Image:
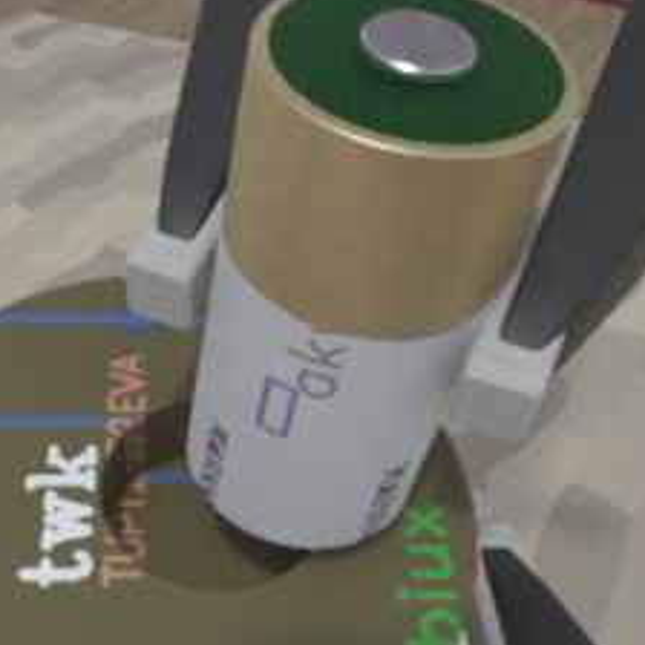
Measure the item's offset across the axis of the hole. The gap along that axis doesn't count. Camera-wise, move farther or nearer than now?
Nearer

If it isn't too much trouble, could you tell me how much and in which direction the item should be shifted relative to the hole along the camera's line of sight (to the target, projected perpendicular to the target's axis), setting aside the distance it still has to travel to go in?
2.4 mm toward the camera

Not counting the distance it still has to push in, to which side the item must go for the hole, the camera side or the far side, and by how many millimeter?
To the camera side, 2.4 mm.

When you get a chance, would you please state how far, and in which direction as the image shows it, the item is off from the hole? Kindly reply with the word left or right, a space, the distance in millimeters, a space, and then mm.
right 9.2 mm

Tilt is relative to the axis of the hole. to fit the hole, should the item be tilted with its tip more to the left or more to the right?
right

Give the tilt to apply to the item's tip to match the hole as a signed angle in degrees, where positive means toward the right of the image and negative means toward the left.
+3.7°

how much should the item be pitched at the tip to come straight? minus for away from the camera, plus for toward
-4.2°
